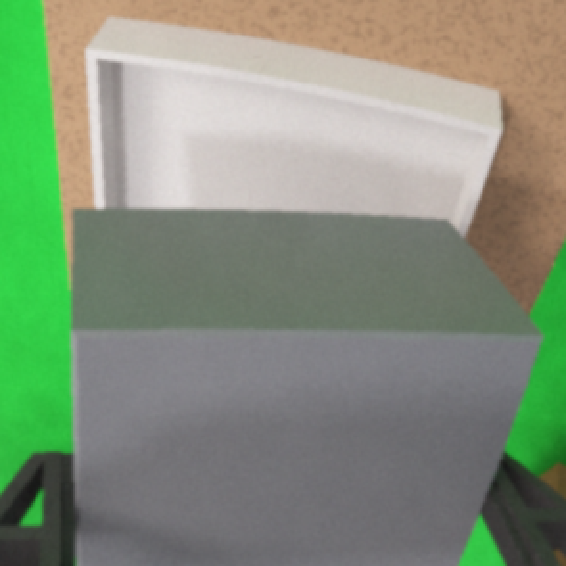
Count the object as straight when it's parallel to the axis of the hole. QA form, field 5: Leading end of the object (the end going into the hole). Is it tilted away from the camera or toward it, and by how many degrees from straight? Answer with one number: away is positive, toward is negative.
20°
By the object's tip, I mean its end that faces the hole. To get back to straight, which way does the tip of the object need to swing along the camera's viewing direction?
Toward the camera
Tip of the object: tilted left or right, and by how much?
Left by 18°
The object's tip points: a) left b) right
a
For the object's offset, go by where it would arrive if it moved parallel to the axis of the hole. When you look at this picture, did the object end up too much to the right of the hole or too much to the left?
right
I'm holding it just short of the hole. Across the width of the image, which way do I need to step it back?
To the left.
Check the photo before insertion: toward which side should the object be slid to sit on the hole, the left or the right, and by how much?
The left, 3 mm
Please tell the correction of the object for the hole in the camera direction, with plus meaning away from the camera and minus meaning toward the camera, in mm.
-8 mm
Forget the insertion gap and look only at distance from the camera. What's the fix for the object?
Move it toward the camera.
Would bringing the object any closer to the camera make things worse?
No
